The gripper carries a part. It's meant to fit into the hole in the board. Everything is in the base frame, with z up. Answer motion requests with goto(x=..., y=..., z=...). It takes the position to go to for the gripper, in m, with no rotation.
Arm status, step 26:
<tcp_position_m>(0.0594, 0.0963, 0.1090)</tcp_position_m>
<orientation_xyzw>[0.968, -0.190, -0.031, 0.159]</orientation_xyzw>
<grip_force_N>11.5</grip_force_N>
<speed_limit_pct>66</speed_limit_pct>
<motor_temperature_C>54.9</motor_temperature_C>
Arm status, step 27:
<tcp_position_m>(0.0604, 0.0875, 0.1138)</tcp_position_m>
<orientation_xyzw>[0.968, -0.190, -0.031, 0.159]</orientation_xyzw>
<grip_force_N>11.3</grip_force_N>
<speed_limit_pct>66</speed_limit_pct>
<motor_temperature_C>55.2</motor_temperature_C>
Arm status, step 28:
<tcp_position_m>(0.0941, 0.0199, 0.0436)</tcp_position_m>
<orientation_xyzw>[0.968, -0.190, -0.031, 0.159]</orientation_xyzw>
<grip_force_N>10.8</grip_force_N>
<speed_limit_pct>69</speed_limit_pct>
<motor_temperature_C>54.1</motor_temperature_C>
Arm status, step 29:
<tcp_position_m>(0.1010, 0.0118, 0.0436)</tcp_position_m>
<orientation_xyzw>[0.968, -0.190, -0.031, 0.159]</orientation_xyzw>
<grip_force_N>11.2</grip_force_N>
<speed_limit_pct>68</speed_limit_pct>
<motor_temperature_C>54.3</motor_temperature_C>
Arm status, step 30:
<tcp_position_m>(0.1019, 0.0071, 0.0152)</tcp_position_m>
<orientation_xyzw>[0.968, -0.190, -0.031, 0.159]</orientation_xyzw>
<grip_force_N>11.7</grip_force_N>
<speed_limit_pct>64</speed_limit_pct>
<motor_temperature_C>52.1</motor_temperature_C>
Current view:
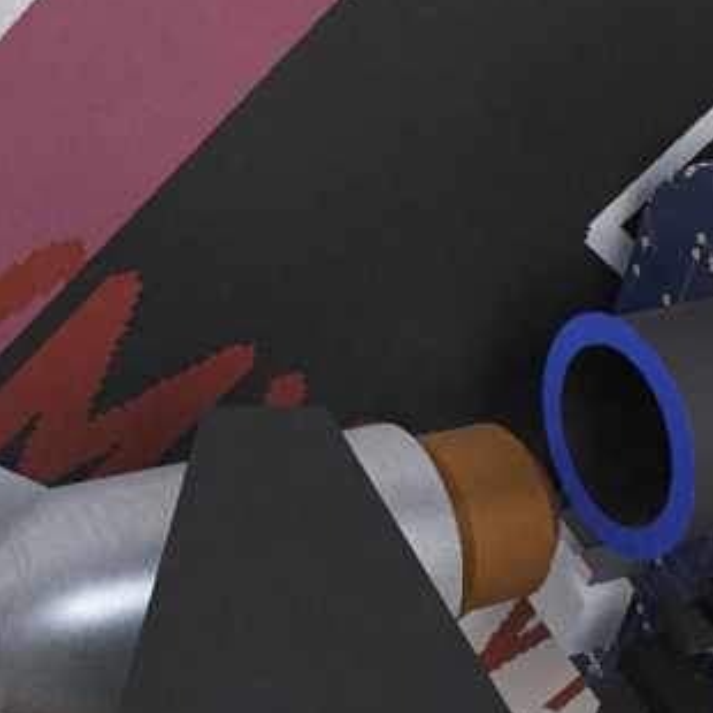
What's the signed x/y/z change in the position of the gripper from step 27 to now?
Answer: (0.0415, -0.0804, -0.0986)
